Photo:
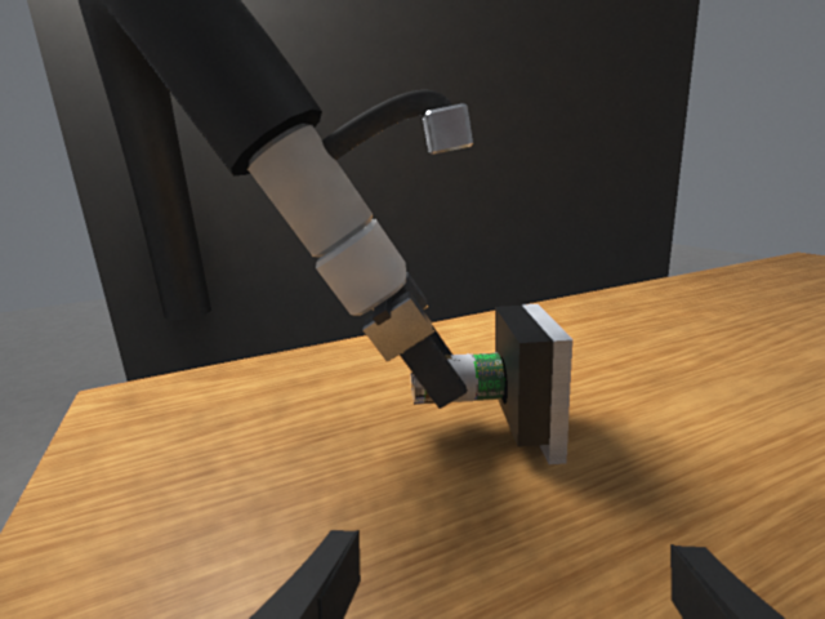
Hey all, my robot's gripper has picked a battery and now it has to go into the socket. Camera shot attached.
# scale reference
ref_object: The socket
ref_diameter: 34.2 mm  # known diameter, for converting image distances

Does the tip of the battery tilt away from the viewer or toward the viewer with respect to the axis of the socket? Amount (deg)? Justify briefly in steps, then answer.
If it were straight, the battery would be seen about 80° from end-on
It's seen about 75° from end-on
Its back end leans 80 - 75 = 5° toward the viewer, so its tip points away from the viewer
=> 5° away
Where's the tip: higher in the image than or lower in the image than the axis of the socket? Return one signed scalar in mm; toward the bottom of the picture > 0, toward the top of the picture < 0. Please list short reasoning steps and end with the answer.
Tip at (498, 376), socket at (502, 380)
Gap along the axis ≈ 2.4 mm
Pushed straight in, it lands at (501, 375)
Its miss has a component of 4.3 px toward the top of the picture
Scale that way ≈ 1.43 px/mm
Offset = 4.3 / 1.43 = 3.0 mm
=> -3.0
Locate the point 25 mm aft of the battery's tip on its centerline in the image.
(463, 378)
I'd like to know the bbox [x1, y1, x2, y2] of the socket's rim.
[497, 355, 508, 404]
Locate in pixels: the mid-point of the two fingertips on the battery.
(449, 384)
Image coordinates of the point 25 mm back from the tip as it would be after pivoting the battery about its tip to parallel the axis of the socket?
(463, 378)
